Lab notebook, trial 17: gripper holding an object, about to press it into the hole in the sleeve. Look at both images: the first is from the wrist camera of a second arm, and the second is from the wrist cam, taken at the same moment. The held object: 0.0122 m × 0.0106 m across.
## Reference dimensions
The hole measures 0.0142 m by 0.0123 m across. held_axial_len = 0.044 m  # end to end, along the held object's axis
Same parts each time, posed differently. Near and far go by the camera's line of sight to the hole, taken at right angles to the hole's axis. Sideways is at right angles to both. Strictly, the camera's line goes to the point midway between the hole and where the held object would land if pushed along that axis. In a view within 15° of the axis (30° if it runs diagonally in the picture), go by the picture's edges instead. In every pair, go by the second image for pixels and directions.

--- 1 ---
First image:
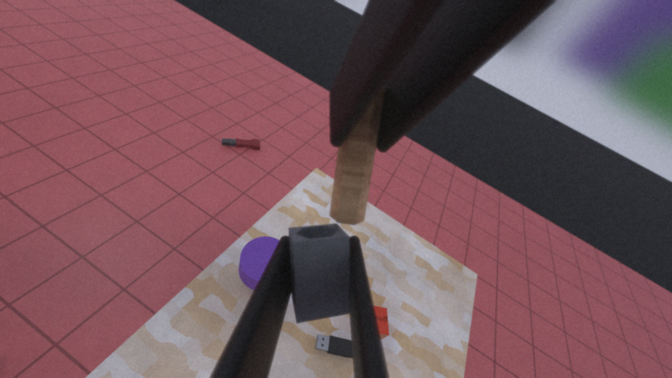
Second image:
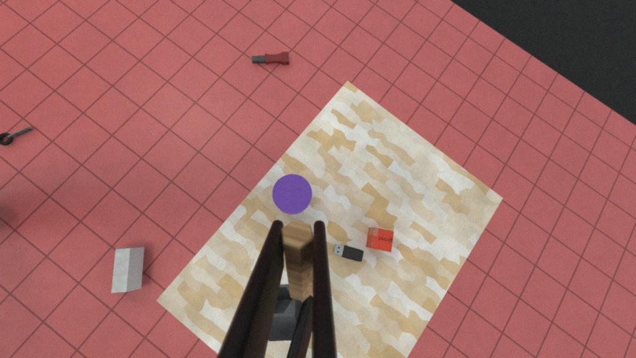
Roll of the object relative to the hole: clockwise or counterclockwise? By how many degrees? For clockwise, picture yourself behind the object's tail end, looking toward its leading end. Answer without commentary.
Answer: 18.3° clockwise
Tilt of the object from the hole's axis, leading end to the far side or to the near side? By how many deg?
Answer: 8.1° to the far side
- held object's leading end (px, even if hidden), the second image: [300, 288]
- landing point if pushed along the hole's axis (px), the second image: [301, 291]

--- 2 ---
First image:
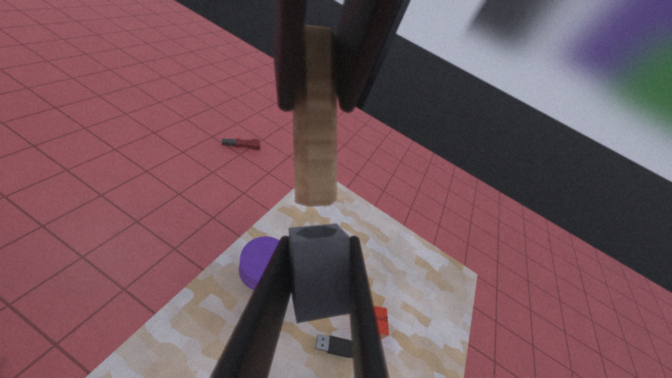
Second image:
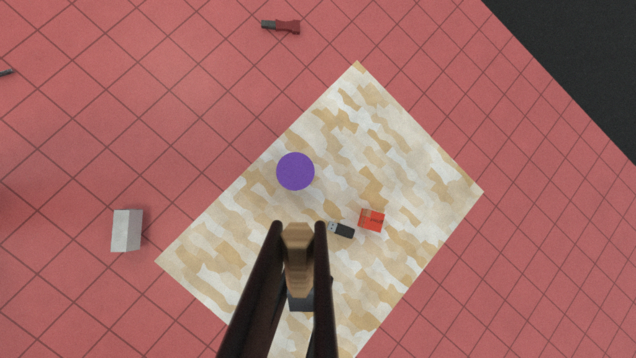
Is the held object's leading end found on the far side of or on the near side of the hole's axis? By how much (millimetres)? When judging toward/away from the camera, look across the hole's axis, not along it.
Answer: 8.3 mm to the near side
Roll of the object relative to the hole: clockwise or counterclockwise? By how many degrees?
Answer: 0.5° counterclockwise
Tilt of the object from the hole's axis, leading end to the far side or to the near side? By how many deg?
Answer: 0.8° to the far side
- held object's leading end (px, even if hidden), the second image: [299, 286]
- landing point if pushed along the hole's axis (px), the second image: [300, 296]

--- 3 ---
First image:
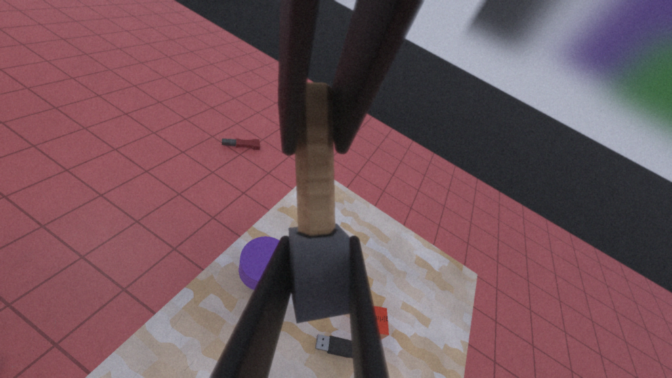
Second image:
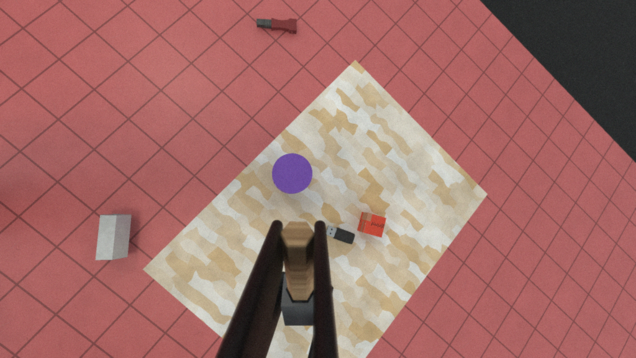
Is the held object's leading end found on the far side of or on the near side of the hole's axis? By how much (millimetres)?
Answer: 0.0 mm
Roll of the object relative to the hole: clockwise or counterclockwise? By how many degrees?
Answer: 0.0°
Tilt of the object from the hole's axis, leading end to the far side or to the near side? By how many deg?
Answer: 0.0°
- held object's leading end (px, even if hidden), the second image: [300, 288]
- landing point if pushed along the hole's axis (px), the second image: [300, 289]
